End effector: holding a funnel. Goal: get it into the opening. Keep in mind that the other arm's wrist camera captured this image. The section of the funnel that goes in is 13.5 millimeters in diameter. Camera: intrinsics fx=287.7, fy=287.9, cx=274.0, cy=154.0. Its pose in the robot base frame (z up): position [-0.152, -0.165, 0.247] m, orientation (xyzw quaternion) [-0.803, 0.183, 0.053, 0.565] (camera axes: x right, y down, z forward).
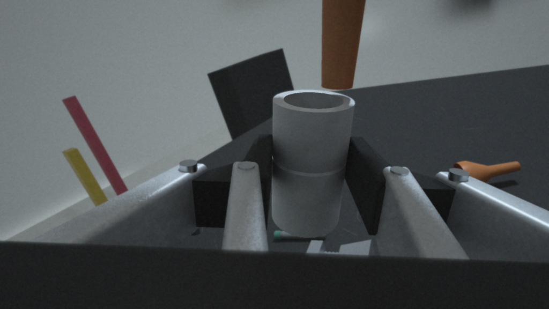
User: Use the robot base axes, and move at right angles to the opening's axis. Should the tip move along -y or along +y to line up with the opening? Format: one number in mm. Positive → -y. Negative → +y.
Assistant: 1.5

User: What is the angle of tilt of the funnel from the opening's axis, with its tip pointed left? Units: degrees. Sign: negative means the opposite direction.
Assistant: -2

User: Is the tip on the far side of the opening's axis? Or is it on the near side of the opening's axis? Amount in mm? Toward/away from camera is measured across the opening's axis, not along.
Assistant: Far side, 5.1 mm

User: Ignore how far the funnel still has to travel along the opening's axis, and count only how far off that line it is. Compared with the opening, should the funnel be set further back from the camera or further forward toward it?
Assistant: Further forward

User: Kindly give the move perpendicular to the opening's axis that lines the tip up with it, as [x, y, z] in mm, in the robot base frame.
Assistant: [-8.7, -1.5, 2.3]

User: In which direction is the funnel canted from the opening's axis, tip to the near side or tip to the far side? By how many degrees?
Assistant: Near side, 1 degree

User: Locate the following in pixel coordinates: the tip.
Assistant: (336, 86)

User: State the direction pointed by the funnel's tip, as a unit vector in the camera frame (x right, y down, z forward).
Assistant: [0.01, 0.91, 0.42]

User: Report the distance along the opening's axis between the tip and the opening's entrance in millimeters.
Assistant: 3.8 mm

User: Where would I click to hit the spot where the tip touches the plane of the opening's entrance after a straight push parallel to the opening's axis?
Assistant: (335, 97)
